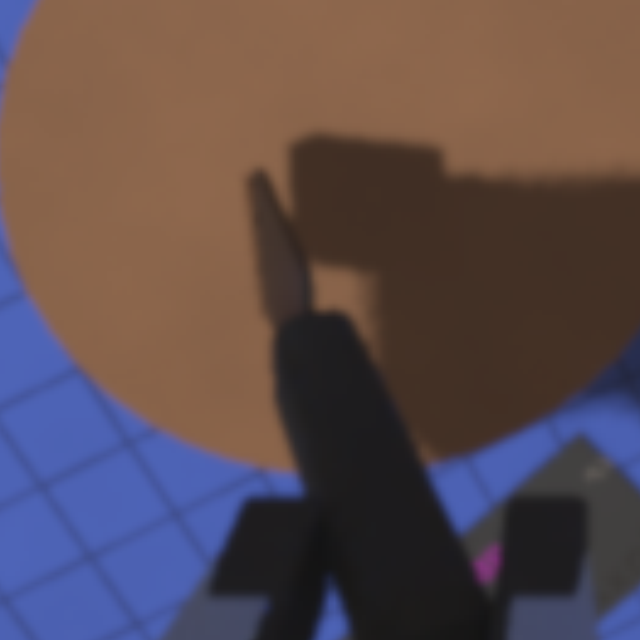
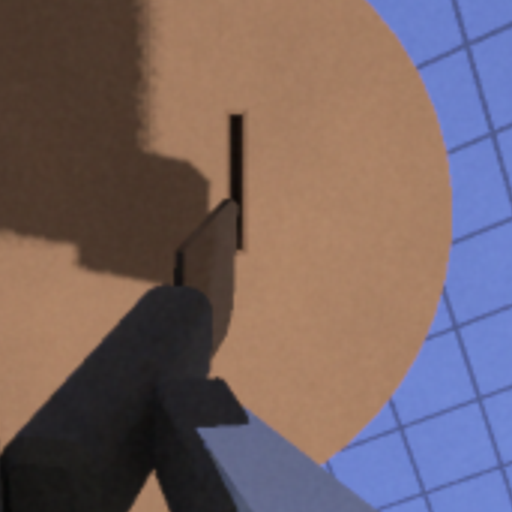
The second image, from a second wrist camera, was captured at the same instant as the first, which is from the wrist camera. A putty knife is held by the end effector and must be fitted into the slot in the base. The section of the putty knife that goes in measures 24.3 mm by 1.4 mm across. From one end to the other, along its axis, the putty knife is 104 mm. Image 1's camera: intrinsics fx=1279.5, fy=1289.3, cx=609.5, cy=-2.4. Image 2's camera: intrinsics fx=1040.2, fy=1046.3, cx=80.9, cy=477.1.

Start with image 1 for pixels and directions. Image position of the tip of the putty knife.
[258, 223]

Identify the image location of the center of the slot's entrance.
[264, 247]

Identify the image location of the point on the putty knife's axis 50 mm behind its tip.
[320, 376]

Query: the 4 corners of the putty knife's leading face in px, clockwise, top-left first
[252, 169], [256, 169], [264, 276], [260, 277]

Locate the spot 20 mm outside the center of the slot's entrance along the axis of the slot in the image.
[255, 303]

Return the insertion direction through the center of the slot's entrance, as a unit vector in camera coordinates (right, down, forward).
[-0.18, -0.25, 0.95]

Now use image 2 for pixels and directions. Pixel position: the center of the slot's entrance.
[236, 184]

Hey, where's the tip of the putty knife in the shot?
[233, 257]

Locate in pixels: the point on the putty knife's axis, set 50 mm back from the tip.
[171, 343]

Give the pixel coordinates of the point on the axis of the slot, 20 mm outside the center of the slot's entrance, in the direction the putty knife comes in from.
[241, 205]

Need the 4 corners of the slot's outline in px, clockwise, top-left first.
[228, 115], [242, 114], [242, 250], [230, 251]

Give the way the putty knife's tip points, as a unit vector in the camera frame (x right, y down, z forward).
[0.30, -0.42, 0.85]

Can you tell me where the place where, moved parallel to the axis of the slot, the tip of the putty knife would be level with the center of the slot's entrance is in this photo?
[230, 240]

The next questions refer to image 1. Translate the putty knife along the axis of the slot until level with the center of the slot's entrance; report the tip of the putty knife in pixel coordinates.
[264, 190]

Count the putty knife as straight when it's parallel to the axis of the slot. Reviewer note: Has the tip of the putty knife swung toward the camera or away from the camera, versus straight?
The tip has swung 3° away from the camera.

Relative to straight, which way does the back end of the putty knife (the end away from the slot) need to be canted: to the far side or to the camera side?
Far side

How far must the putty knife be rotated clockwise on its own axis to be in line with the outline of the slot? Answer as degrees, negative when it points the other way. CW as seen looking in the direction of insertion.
-3

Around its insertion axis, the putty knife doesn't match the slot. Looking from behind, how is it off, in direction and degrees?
Clockwise by 3°

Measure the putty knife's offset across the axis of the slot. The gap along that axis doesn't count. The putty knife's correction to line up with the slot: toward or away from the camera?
Away

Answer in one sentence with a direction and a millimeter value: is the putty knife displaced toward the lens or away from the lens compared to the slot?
It is displaced 10.4 mm toward the lens.

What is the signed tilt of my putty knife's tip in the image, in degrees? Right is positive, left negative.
-13°

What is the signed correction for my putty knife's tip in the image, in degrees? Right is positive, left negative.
13°

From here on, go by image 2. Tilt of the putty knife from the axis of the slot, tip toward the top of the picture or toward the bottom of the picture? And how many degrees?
Up, 1°
